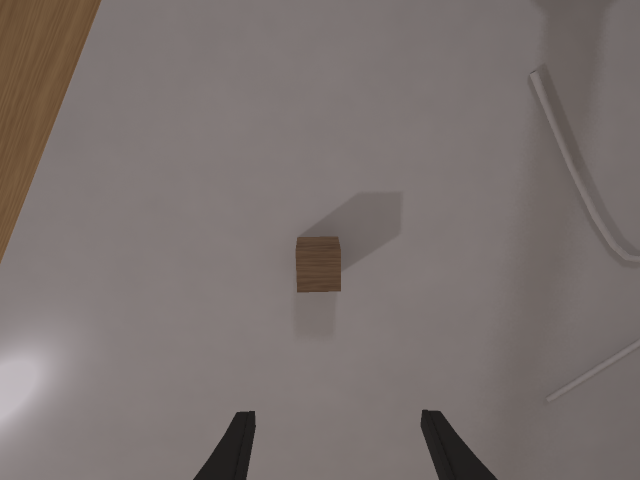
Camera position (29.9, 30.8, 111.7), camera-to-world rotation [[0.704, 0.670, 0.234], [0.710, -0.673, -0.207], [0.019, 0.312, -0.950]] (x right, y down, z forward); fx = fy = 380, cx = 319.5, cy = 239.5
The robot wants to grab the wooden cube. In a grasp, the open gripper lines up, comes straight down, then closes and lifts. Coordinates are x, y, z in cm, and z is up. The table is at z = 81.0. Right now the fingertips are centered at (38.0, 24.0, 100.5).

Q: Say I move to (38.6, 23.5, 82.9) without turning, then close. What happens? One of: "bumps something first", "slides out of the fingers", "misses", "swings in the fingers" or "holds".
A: holds

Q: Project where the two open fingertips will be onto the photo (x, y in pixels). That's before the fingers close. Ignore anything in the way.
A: (287, 261) and (362, 262)
